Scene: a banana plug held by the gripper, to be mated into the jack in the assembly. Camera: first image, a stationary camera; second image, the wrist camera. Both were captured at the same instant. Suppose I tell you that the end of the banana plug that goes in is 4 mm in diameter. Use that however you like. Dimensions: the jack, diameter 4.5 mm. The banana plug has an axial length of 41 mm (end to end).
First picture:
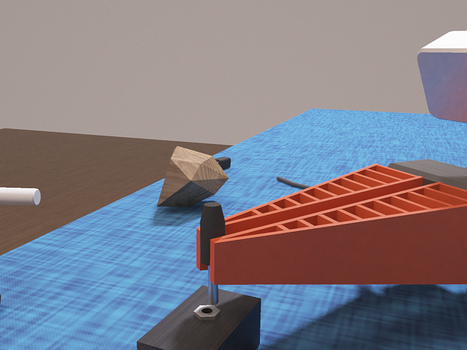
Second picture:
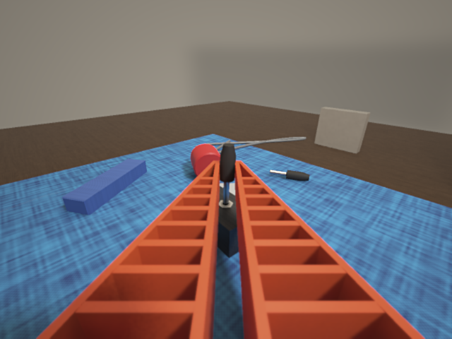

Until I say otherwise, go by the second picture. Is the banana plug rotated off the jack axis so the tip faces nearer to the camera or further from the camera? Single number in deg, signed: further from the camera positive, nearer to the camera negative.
0.0
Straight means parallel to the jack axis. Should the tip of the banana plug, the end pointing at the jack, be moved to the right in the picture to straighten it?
Yes
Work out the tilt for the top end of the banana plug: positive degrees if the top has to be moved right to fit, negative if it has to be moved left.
-2.0°
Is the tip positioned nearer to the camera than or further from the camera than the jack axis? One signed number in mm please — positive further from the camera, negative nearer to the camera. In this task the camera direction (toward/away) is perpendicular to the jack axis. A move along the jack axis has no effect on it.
-2.7
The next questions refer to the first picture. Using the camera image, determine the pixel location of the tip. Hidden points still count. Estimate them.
(213, 303)
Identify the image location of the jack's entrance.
(207, 310)
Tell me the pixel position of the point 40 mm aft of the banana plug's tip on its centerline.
(212, 206)
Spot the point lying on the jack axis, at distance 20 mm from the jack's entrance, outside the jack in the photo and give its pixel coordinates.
(207, 264)
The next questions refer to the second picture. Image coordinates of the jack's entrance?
(225, 203)
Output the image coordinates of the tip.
(225, 202)
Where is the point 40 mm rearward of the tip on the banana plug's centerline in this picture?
(228, 146)
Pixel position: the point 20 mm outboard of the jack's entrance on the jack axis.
(225, 177)
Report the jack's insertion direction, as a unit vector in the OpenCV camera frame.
[-0.01, 0.91, 0.42]
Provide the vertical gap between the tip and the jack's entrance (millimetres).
2.6 mm
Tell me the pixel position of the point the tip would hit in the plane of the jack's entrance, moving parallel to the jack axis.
(225, 205)
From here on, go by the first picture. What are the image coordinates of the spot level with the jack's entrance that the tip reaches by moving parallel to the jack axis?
(213, 309)
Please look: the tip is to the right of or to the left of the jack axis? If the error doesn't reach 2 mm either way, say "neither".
right
